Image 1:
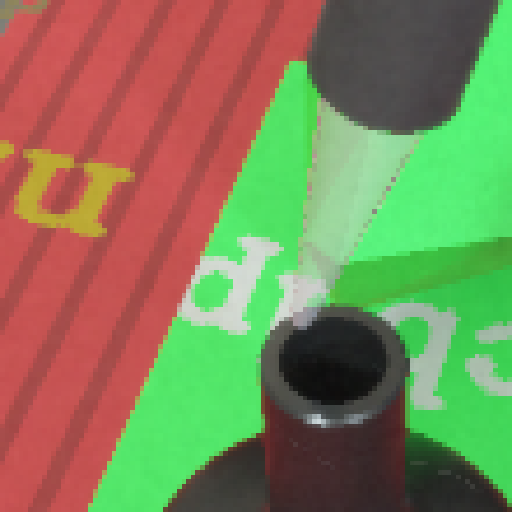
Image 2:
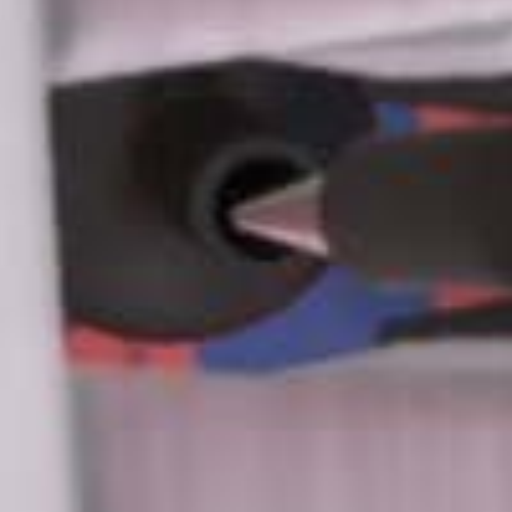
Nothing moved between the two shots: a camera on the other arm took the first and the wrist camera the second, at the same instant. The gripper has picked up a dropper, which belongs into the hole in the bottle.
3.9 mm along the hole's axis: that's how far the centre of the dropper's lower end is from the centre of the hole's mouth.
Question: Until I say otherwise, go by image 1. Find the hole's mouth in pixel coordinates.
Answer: [333, 360]
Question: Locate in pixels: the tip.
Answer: [300, 320]
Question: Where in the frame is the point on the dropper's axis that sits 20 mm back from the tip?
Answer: [362, 142]
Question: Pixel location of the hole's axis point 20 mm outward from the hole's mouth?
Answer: [330, 200]
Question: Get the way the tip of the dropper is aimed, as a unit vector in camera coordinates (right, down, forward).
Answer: [-0.26, 0.66, 0.71]
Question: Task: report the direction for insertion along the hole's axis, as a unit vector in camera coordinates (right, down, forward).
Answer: [-0.01, 0.61, 0.79]
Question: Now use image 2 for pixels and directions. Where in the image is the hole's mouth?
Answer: [266, 208]
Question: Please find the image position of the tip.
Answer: [242, 216]
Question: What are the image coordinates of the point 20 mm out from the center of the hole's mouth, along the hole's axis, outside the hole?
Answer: [325, 252]
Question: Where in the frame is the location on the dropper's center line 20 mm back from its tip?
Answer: [349, 212]
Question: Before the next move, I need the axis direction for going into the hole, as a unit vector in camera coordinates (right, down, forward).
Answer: [-0.40, -0.27, 0.87]
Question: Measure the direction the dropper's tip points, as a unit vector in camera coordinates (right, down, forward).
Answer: [-0.58, -0.07, 0.81]
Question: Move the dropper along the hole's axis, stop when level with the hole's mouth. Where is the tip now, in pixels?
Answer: [232, 208]
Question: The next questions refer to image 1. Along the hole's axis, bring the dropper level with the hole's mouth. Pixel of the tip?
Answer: [301, 349]
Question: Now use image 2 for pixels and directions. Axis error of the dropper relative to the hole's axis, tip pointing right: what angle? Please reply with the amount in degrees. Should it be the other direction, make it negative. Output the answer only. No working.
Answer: -12
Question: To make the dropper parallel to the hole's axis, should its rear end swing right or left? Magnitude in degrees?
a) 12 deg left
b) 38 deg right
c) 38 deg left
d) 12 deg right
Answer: a
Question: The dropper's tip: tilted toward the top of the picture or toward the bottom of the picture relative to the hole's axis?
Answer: Down
